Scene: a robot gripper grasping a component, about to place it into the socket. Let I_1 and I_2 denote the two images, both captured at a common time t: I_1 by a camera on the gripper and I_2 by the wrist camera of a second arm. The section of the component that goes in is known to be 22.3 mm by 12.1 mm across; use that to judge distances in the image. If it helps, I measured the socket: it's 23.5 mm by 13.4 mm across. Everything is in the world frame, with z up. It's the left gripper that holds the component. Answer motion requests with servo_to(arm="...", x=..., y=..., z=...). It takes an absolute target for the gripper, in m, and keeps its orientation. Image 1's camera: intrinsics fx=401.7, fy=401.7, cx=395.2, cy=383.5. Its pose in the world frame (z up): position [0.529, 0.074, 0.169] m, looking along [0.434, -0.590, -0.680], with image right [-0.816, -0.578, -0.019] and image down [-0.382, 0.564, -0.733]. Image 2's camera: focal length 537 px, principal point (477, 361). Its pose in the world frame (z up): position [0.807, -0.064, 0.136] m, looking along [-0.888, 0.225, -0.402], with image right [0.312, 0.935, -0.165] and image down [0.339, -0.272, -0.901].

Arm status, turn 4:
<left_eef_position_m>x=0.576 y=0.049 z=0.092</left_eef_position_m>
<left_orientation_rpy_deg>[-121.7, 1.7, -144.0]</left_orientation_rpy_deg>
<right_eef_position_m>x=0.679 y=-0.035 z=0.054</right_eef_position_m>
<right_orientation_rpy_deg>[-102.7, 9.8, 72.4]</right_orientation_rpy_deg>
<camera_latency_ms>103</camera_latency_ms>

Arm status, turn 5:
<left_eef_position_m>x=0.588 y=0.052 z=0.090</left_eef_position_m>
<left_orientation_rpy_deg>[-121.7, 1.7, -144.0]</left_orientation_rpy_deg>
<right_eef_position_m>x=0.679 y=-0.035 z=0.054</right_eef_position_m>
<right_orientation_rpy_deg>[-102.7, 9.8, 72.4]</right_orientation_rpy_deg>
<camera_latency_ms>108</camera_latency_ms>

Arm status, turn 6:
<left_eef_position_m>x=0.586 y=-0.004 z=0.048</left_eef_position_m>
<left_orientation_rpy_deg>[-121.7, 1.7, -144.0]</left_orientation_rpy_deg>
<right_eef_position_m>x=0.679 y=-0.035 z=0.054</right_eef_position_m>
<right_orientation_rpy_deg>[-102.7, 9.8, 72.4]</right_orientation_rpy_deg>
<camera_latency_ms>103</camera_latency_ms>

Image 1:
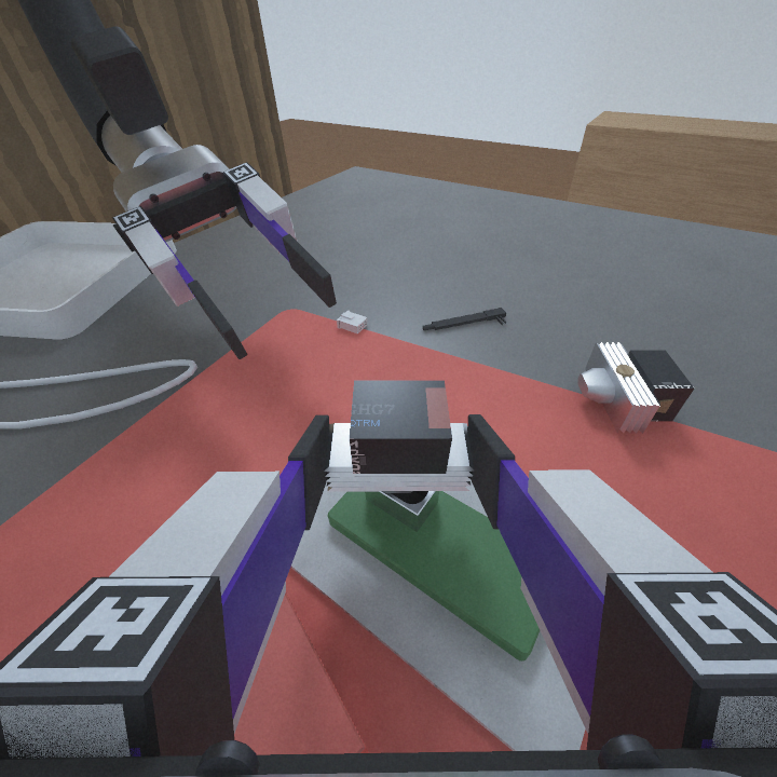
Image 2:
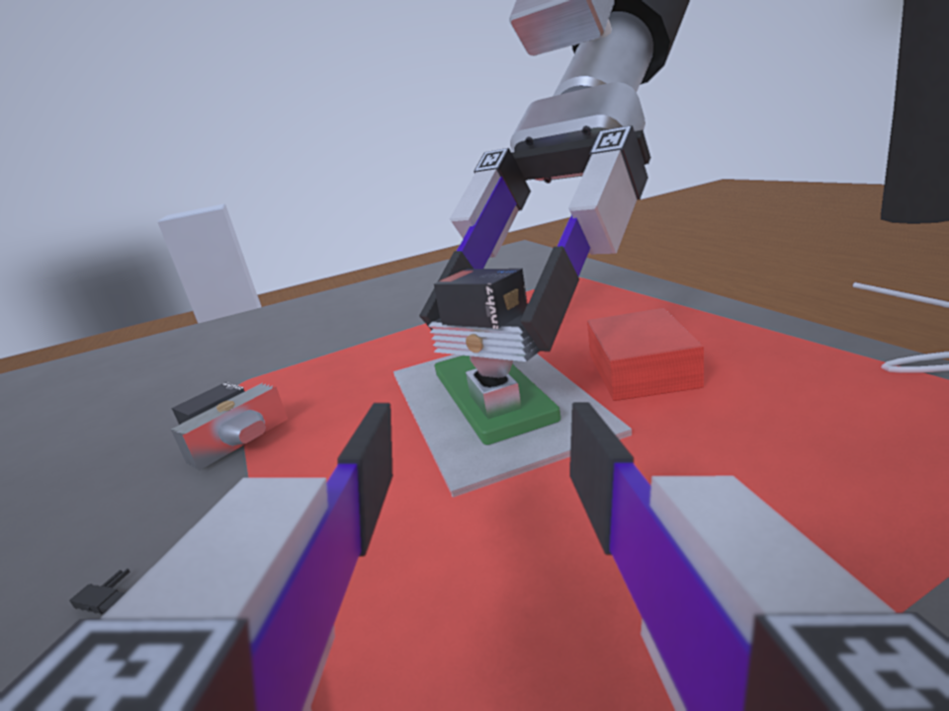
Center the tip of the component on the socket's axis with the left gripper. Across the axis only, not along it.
servo_to(arm="left", x=0.586, y=-0.006, z=0.048)

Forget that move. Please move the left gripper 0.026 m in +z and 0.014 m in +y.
servo_to(arm="left", x=0.586, y=0.010, z=0.074)

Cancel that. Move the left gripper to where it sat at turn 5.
servo_to(arm="left", x=0.588, y=0.052, z=0.090)
